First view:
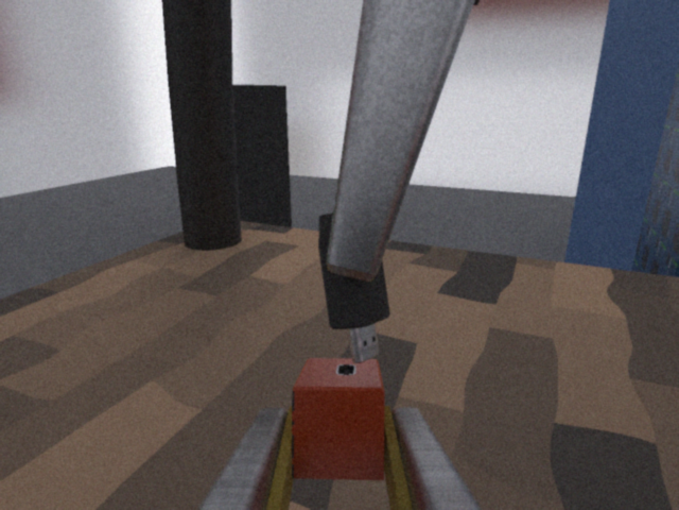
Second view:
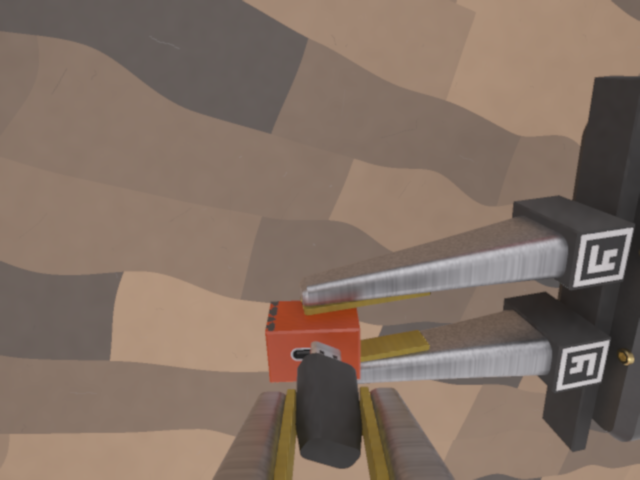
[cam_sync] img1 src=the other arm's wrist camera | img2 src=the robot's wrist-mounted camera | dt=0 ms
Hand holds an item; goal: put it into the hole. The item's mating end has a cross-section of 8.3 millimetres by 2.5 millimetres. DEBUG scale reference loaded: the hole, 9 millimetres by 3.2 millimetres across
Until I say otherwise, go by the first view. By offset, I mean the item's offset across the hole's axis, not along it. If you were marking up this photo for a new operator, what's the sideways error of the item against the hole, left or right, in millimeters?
Right, 4 mm
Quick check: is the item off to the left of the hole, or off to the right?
It's off to the right.
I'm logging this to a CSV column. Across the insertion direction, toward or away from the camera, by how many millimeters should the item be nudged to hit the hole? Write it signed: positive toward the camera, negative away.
-4
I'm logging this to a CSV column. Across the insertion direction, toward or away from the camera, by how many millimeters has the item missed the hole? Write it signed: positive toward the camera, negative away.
4
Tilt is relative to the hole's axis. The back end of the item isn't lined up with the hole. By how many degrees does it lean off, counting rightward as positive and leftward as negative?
-9°
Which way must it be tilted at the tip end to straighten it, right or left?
left
